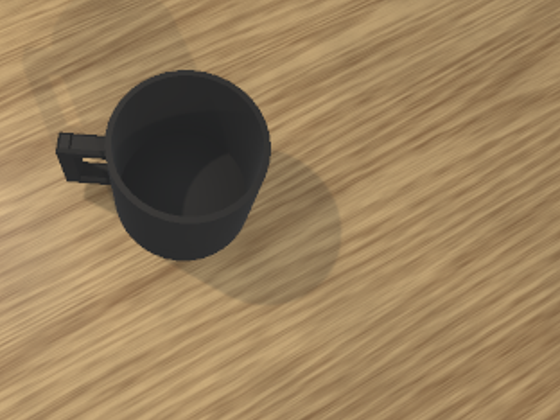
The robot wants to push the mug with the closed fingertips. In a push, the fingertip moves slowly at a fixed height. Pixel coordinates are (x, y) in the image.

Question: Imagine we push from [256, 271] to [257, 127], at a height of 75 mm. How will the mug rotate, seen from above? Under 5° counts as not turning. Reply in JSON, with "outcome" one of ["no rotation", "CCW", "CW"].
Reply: {"outcome": "CCW"}
